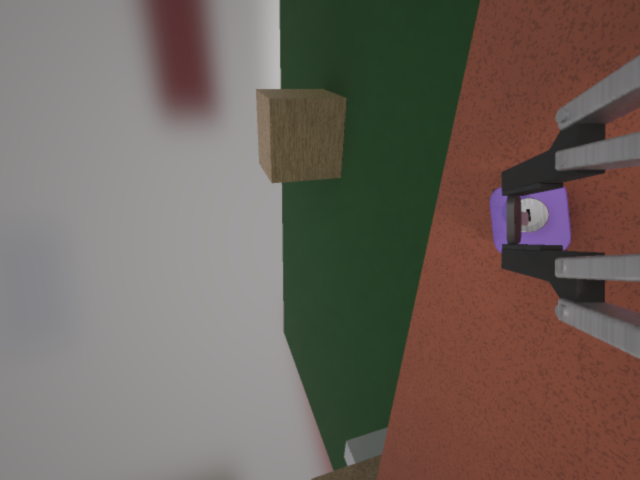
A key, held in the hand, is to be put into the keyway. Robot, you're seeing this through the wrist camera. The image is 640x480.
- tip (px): [526, 219]
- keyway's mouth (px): [528, 215]
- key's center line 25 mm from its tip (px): [519, 219]
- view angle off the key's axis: 7 degrees
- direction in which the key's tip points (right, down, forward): [0.60, -0.05, 0.80]
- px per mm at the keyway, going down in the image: 1.5
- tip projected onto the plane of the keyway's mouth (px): [528, 216]
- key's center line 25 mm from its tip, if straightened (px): [525, 222]
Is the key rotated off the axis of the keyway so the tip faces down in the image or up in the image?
down
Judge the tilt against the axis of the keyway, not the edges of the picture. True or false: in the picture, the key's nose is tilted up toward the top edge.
False
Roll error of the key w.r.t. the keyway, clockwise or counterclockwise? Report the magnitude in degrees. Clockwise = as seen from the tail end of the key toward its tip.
5 degrees clockwise
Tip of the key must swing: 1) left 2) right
1
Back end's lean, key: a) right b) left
b
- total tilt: 6 degrees
